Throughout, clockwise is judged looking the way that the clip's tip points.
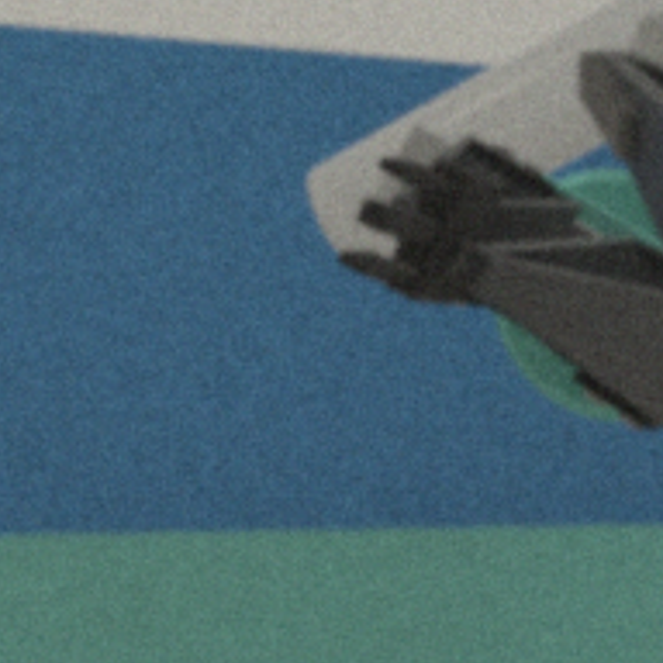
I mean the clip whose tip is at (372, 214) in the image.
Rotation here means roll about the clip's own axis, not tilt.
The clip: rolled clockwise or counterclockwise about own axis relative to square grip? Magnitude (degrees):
clockwise, 7 degrees
